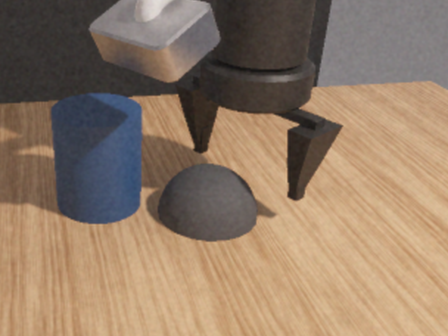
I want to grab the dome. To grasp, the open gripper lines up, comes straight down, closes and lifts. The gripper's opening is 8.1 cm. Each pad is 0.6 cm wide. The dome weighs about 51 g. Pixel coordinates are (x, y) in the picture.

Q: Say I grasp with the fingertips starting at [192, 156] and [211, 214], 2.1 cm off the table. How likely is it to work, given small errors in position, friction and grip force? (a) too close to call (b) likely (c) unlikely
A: c
